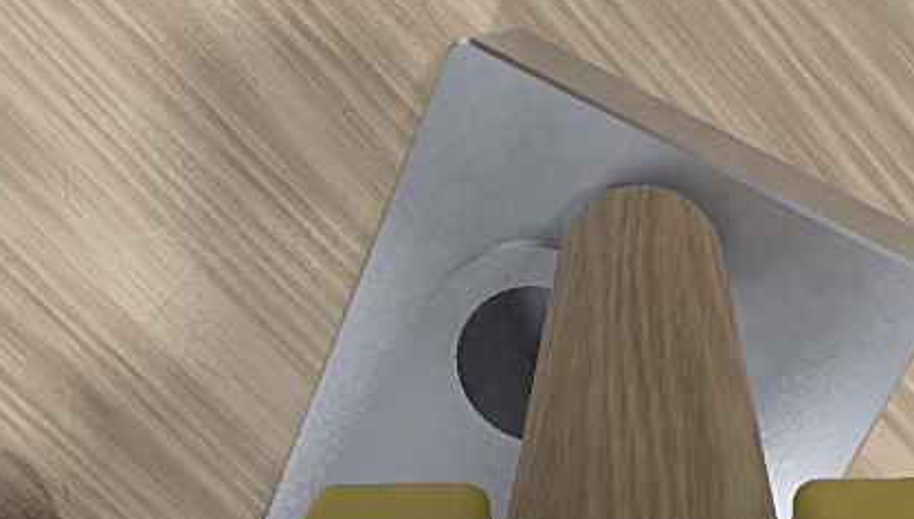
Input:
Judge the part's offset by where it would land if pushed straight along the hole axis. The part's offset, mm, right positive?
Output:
17 mm
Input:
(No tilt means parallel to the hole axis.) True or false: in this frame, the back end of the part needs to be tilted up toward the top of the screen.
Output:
True
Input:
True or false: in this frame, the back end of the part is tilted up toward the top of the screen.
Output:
False
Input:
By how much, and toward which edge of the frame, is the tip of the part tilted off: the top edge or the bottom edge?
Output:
5° toward the top edge
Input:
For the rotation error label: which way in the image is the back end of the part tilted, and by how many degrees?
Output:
Right, 9°
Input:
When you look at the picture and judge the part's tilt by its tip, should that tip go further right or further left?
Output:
The tip should go further right.
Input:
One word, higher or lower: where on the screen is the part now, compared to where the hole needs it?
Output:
higher
